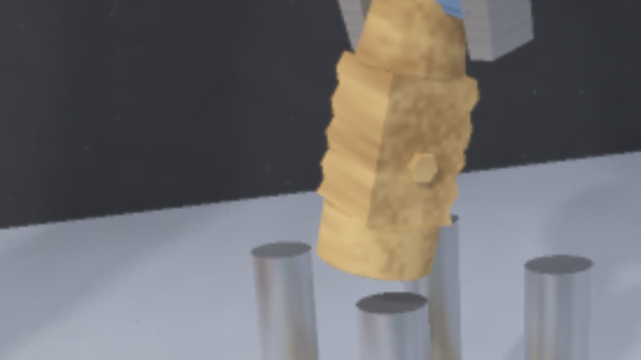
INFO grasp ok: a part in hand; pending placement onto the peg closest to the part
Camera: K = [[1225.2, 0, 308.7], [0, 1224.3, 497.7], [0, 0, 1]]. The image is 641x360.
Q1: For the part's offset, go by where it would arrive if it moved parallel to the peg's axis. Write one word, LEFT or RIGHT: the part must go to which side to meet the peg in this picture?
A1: RIGHT
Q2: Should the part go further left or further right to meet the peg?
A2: right
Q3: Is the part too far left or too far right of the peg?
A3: left
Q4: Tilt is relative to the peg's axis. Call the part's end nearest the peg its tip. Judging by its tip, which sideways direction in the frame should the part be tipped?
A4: Right
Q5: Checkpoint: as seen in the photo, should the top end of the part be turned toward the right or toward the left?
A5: left
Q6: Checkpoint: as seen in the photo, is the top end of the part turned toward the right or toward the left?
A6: right
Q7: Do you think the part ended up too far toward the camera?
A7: Yes
